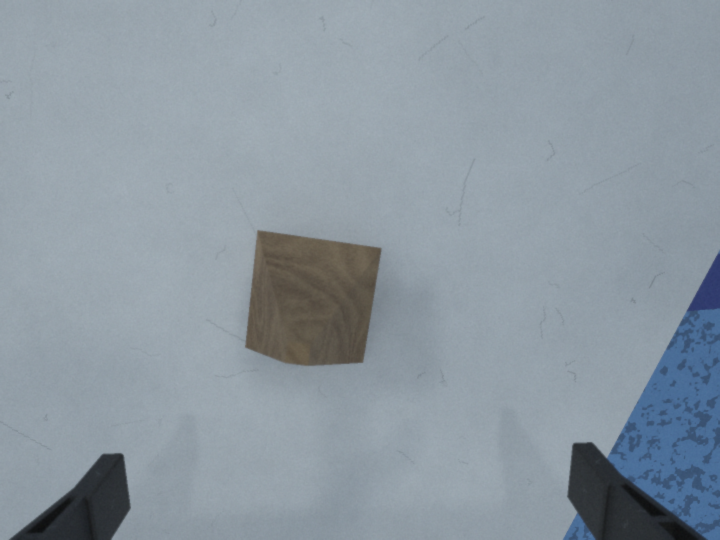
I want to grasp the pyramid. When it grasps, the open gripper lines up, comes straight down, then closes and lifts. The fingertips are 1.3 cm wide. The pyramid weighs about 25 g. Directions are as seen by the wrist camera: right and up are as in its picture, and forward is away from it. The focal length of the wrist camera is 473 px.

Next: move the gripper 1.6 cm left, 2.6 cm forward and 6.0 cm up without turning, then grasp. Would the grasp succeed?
No.

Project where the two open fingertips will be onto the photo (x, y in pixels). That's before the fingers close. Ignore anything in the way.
[117, 242] and [480, 238]

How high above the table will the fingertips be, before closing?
2.7 cm
